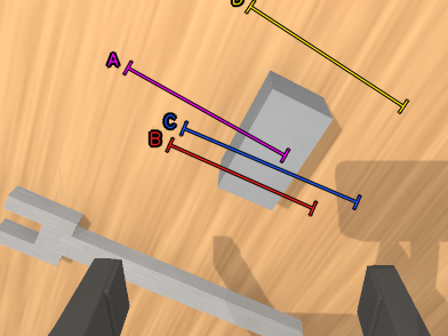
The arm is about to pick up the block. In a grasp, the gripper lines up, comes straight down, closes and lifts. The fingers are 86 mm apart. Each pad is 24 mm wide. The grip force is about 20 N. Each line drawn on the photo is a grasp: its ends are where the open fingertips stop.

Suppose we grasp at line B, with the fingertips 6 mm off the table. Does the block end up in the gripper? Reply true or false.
true
